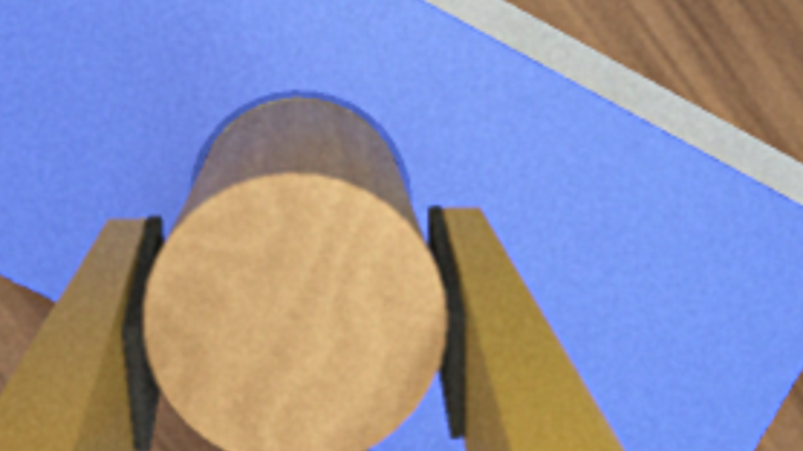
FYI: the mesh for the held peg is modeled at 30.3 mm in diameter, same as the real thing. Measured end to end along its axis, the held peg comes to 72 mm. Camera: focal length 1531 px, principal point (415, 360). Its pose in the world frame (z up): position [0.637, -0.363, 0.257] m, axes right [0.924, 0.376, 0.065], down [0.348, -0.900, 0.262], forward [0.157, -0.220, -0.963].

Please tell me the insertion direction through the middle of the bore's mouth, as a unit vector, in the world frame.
[0.00, 0.00, -1.00]
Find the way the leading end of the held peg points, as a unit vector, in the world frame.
[0.00, 0.00, -1.00]
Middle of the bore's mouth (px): (300, 202)
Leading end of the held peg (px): (301, 205)
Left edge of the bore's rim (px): (196, 204)
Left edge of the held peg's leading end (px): (196, 206)
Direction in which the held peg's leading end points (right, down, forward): [-0.06, -0.26, 0.96]
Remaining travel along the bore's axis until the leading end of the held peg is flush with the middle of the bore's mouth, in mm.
Can't tell exactly when looking along the axis: roughly 0 to 20 mm. A side view would help.
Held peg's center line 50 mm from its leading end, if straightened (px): (297, 277)
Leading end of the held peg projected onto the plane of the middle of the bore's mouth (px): (301, 203)
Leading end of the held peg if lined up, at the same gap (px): (300, 205)
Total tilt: 0°
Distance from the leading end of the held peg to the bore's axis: 0 mm
